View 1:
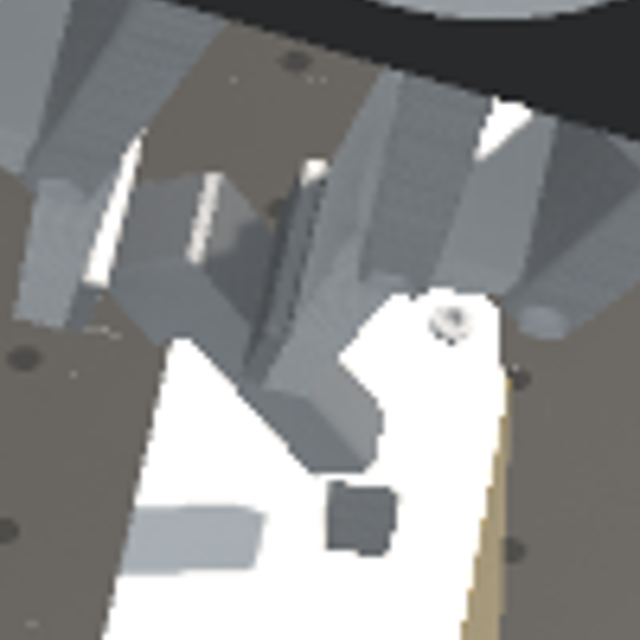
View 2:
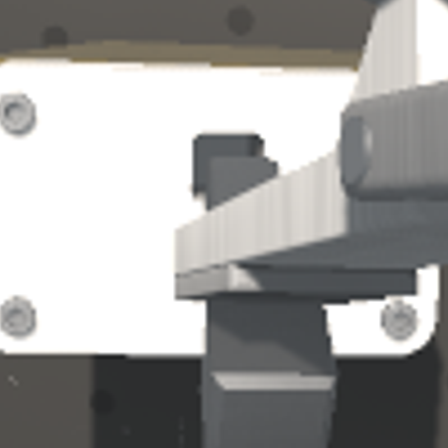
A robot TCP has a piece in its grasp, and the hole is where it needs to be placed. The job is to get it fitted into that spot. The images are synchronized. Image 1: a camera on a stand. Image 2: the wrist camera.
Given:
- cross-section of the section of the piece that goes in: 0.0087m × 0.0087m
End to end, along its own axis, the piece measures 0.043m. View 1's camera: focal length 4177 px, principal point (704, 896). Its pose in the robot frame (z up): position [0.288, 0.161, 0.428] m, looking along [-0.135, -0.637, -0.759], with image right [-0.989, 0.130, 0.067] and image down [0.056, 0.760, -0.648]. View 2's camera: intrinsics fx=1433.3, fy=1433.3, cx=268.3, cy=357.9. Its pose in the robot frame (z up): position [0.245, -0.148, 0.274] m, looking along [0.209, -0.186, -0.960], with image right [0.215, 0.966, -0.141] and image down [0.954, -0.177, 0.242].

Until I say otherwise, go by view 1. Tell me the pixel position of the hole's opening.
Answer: (356, 518)
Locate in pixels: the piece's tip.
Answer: (348, 443)
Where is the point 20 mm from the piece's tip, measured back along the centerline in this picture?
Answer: (261, 343)
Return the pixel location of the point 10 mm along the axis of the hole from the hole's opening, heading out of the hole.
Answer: (352, 474)
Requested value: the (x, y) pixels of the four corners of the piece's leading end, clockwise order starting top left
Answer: (321, 415), (389, 406), (375, 472), (308, 480)
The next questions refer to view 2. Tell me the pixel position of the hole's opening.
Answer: (227, 168)
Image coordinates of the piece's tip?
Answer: (240, 186)
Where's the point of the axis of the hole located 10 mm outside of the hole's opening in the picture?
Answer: (235, 178)
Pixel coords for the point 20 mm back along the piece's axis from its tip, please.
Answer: (253, 287)
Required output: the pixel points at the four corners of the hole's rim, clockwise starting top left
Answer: (192, 131), (265, 132), (262, 204), (191, 203)
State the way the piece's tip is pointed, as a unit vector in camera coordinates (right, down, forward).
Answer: [-0.09, -0.65, 0.76]
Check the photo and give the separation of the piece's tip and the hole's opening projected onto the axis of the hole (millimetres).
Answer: 16.4
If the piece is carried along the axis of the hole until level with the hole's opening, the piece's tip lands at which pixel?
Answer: (227, 169)
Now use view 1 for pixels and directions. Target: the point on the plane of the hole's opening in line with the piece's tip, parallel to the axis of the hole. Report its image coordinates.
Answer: (355, 518)
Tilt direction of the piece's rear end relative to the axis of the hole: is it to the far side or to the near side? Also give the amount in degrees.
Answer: 8° to the far side
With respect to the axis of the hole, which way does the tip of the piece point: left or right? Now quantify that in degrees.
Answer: 25° right
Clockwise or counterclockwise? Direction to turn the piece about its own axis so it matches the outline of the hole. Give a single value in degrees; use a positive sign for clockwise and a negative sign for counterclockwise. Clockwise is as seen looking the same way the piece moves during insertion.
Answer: 0
